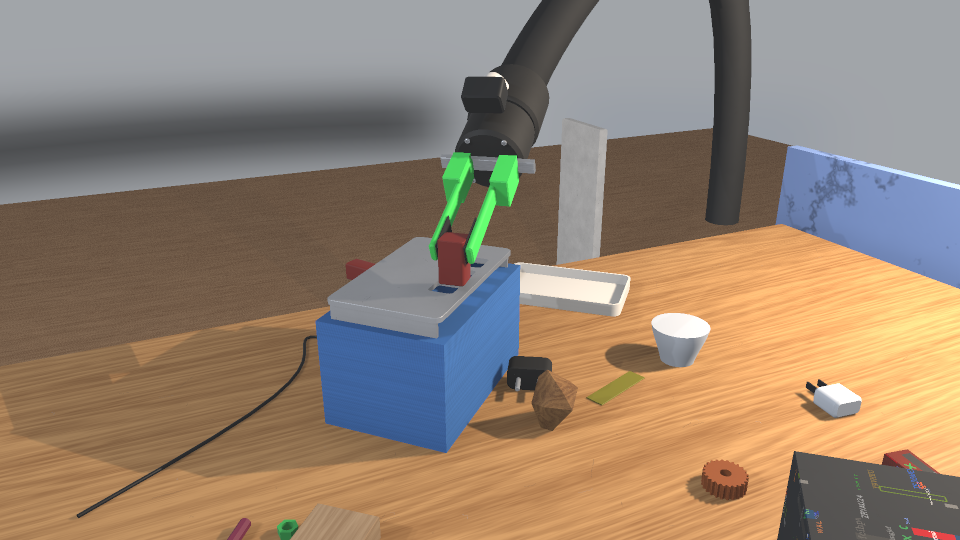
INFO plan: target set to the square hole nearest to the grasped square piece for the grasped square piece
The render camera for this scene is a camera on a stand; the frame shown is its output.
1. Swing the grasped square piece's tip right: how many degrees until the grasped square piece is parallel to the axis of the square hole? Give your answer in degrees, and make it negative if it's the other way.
0
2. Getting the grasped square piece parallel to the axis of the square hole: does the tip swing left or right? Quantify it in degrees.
0°
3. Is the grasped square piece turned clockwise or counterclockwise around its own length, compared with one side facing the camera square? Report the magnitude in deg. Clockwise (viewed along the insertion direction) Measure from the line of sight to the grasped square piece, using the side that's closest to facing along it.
18° clockwise
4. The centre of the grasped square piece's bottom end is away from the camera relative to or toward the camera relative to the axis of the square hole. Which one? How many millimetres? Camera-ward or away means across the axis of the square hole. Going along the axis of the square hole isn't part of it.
4 mm toward
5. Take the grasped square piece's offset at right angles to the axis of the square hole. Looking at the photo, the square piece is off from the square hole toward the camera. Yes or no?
Yes
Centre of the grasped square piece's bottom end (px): [454, 280]
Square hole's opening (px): [445, 287]
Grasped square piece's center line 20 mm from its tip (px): [454, 257]
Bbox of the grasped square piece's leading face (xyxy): [438, 274, 470, 286]
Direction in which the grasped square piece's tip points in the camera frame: [0.00, 0.93, 0.37]
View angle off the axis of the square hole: 67°
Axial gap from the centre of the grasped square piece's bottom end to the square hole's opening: 8 mm
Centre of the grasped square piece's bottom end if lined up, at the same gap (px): [444, 278]
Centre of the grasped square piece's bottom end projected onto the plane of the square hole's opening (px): [455, 288]
